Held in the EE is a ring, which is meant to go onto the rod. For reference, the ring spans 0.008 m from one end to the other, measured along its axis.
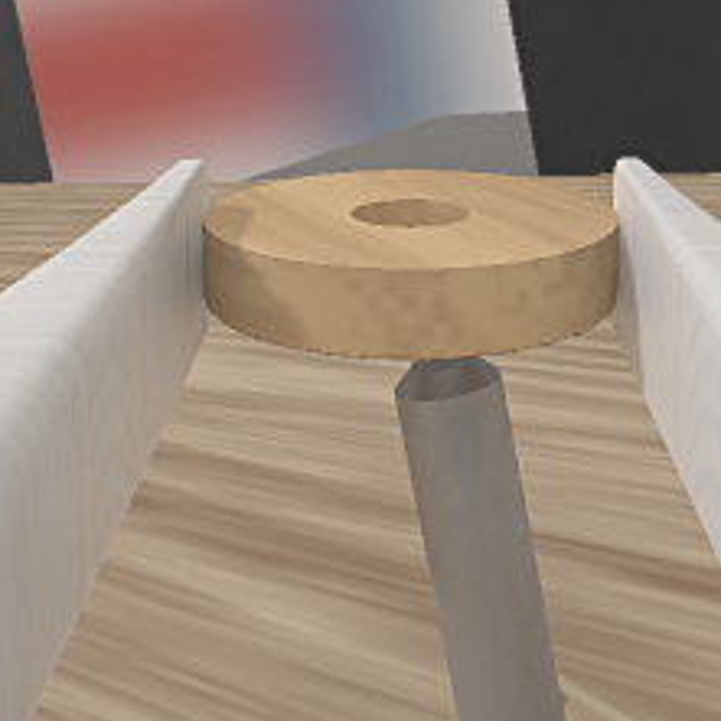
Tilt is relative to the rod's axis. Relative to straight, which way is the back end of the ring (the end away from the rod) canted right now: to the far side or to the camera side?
Camera side
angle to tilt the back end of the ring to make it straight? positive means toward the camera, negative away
-3°
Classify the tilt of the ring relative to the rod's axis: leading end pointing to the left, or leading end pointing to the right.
Left
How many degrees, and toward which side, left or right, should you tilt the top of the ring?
11 degrees, left
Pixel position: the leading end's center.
(410, 293)
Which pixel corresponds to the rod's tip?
(443, 361)
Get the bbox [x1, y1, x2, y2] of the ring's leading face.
[205, 242, 616, 360]
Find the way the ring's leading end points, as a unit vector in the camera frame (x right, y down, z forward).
[0.00, 0.99, 0.15]
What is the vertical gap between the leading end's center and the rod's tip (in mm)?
6.8 mm
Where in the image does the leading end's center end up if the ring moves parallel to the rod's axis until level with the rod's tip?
(424, 365)
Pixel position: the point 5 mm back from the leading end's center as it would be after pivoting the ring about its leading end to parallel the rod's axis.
(400, 240)
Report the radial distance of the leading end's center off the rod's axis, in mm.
1.8 mm
